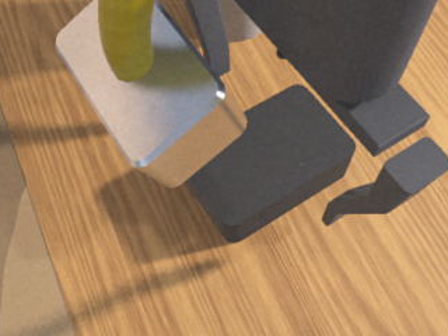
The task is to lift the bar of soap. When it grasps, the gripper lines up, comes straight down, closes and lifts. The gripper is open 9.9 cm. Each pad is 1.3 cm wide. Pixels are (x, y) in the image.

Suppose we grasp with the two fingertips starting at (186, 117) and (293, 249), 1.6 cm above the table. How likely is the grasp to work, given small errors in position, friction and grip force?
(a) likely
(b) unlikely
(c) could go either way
a
